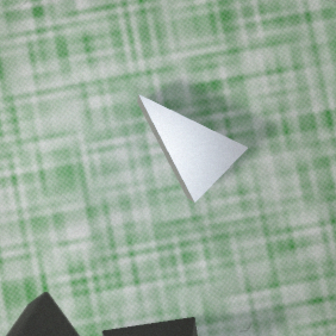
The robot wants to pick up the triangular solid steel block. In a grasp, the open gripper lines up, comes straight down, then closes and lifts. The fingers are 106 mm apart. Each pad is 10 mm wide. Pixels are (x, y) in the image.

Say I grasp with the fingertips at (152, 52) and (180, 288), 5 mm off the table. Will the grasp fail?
No.
